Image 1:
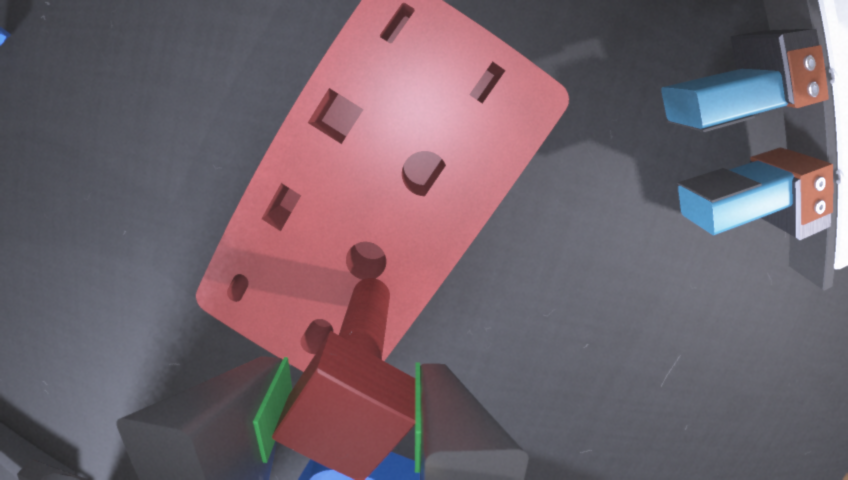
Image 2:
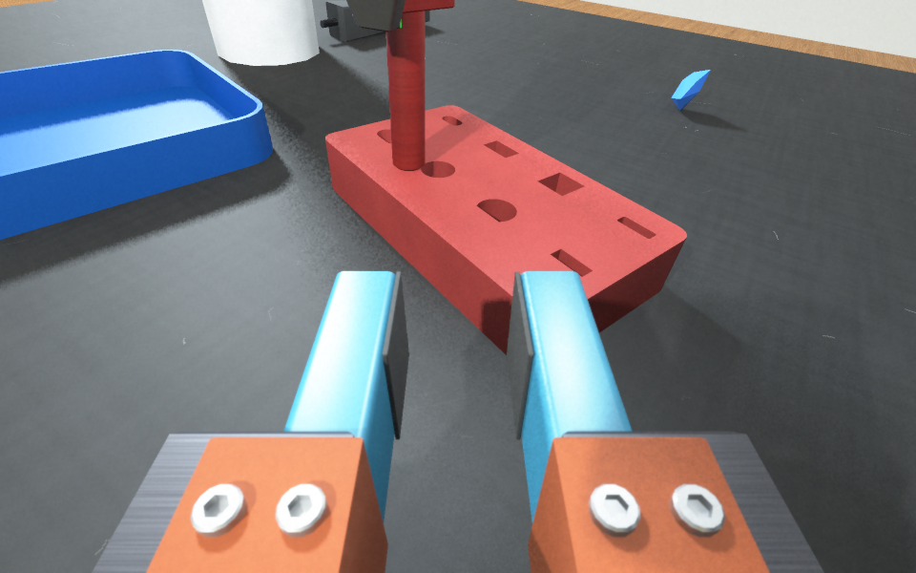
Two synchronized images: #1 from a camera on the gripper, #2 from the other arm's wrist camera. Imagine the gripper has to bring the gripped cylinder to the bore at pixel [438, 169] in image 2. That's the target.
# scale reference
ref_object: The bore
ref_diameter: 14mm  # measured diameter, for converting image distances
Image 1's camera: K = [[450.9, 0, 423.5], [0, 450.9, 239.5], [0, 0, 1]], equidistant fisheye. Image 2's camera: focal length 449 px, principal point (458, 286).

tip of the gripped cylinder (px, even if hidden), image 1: (371, 294)
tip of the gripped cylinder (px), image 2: (408, 164)
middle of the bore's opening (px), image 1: (366, 261)
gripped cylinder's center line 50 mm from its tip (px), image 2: (405, 26)
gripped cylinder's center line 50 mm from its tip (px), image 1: (353, 373)
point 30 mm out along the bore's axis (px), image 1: (354, 296)
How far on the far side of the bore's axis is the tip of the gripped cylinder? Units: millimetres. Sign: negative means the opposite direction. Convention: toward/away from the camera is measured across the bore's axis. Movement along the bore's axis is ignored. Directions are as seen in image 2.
+3.2
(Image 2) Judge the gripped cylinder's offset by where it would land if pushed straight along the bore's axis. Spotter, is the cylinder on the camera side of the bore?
No
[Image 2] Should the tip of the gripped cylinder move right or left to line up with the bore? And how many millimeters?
right, 11.9 mm
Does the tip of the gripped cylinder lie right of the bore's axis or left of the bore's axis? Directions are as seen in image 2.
left
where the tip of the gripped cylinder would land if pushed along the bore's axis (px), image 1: (371, 294)
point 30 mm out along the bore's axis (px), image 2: (439, 93)
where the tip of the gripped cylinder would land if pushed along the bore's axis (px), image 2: (408, 164)
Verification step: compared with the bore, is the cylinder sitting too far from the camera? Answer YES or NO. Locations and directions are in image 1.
YES
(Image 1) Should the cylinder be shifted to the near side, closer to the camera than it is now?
Yes
